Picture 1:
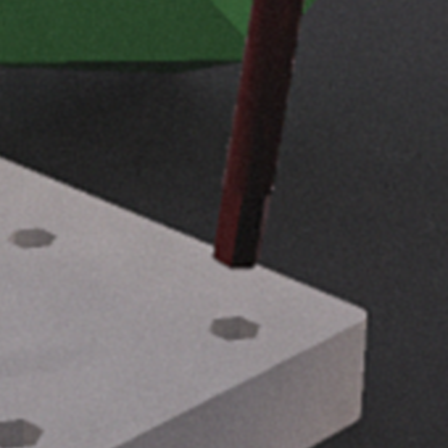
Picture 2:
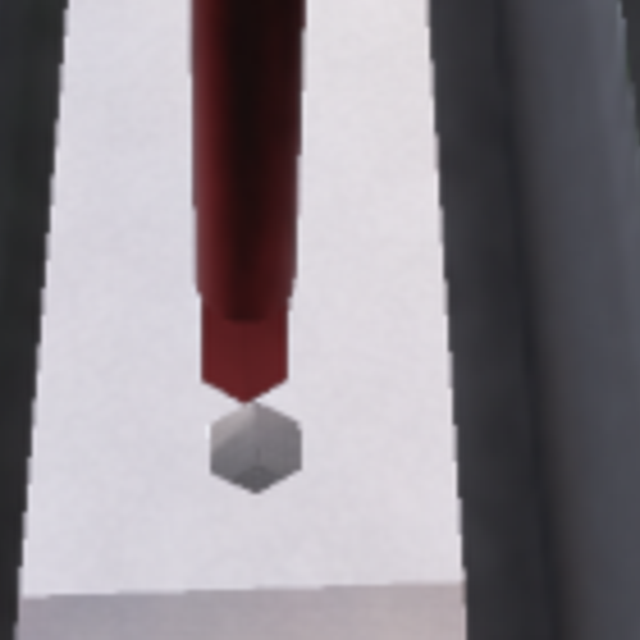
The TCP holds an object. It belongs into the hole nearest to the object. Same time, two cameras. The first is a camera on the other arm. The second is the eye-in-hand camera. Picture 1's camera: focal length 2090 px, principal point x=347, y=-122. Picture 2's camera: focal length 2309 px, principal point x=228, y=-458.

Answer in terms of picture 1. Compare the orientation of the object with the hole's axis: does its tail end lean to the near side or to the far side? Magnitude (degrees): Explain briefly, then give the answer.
Bottom at x=235, y=260
30 mm back along its center line: x=272, y=33
If it were straight, that would be at x=246, y=27
The difference has a component of 2.9 px to the near side
At about 2.72 px/mm, that's 2.9 / 2.72 = 1.1 mm
Its tail end leans asin(1.1 / 30) = 2° that way, so its bottom points to the far side
Answer: 2° to the near side
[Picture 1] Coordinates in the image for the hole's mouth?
x=234, y=328
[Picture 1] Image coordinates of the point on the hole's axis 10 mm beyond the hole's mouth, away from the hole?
x=237, y=253
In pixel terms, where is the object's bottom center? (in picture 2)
x=244, y=362
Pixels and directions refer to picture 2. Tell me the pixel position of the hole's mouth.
x=255, y=446
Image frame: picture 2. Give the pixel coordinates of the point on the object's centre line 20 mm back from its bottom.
x=246, y=182
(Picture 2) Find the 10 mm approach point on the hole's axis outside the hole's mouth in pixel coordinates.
x=249, y=353
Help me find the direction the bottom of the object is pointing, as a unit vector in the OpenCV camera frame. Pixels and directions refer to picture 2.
[0.00, 0.75, 0.66]
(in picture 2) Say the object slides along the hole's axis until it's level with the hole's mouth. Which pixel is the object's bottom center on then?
x=249, y=447
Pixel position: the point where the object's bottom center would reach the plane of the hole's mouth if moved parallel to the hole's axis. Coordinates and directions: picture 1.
x=232, y=329
